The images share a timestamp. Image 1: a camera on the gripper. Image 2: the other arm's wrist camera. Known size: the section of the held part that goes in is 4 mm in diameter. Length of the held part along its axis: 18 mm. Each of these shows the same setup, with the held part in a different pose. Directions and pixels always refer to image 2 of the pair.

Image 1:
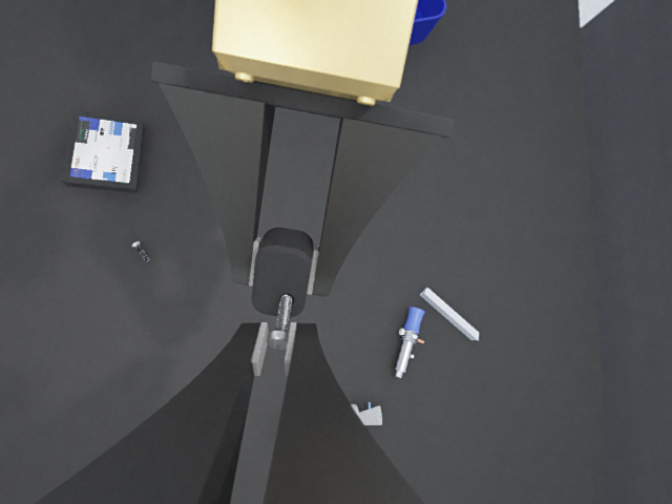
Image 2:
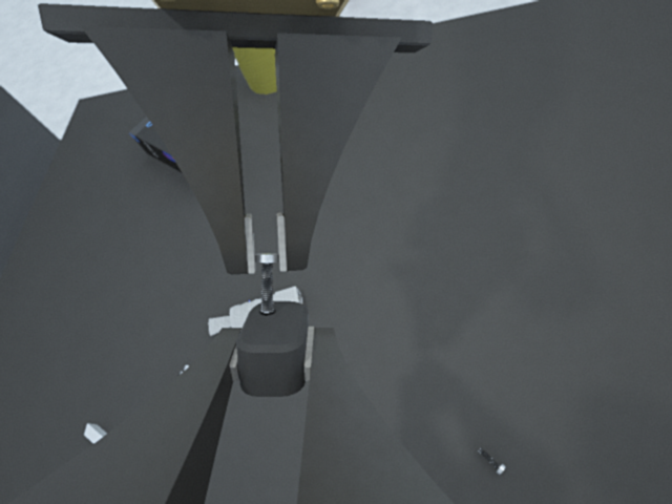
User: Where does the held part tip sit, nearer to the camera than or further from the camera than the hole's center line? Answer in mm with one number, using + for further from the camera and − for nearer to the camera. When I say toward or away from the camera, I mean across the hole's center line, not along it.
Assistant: -1.3
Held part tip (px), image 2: (267, 311)
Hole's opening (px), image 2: (267, 311)
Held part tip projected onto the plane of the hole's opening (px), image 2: (267, 313)

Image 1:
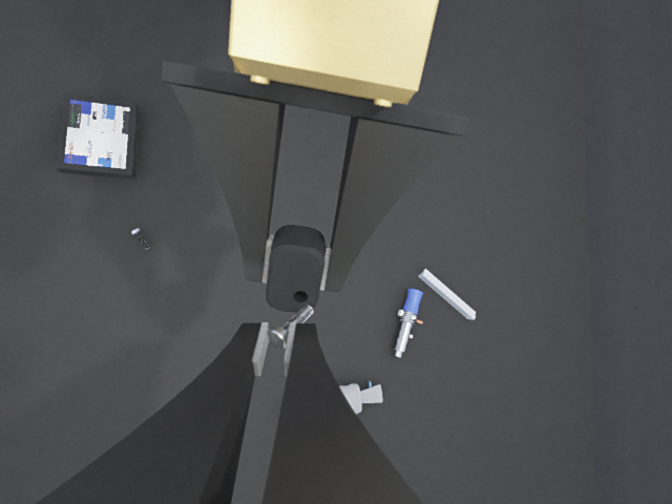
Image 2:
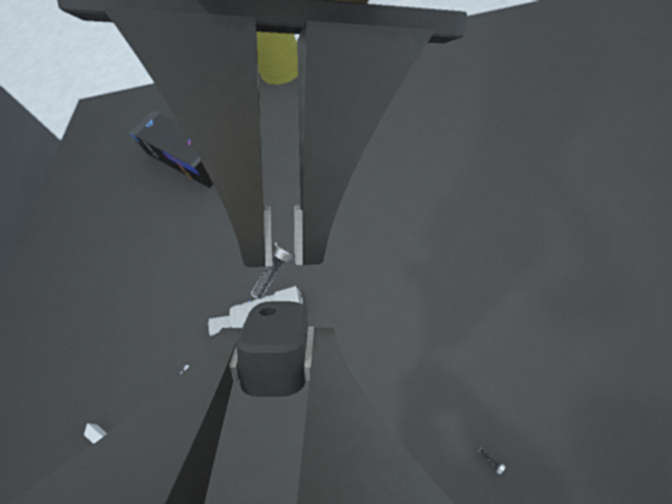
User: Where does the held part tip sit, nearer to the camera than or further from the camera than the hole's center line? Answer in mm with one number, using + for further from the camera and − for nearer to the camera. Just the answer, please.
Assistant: 1.8
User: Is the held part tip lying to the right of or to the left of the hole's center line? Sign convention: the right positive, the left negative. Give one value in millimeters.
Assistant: -3.2
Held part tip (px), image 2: (256, 295)
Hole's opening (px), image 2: (267, 311)
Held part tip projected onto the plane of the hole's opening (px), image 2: (257, 310)
